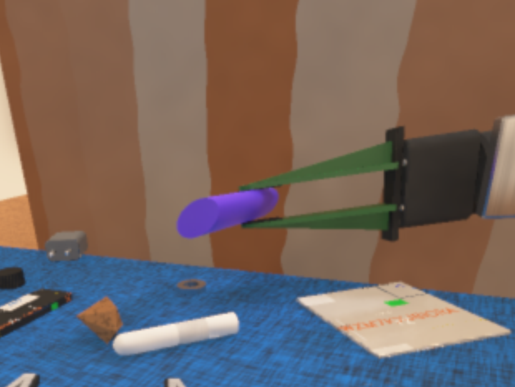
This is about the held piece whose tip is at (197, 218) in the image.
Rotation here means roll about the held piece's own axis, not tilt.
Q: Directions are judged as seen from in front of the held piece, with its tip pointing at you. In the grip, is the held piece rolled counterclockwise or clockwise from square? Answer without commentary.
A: Counterclockwise

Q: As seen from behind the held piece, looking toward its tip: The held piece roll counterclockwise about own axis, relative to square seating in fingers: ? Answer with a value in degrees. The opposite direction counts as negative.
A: -26
